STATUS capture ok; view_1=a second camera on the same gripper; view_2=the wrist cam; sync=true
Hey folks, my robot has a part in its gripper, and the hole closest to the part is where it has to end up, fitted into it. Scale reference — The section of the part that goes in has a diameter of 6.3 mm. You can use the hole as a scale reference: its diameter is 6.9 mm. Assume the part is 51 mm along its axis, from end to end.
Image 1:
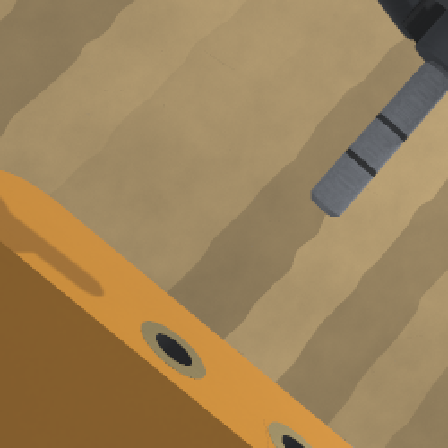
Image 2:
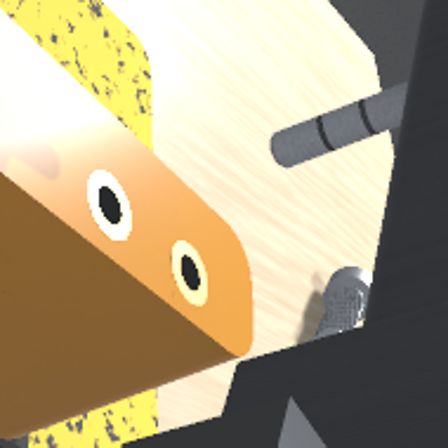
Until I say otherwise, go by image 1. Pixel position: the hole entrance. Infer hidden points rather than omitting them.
(173, 349)

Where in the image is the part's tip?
(321, 208)

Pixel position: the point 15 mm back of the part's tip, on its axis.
(383, 136)

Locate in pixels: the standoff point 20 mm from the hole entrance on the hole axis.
(268, 242)

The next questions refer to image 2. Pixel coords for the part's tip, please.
(275, 152)

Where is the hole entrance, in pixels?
(109, 205)

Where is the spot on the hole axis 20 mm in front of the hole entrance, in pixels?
(218, 164)

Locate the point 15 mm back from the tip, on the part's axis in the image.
(358, 120)

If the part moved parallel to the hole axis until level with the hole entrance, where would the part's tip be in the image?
(119, 212)

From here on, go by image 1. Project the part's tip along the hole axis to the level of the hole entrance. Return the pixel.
(188, 360)

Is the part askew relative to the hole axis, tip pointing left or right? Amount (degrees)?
0°

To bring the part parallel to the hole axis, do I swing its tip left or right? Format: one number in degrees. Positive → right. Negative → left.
0
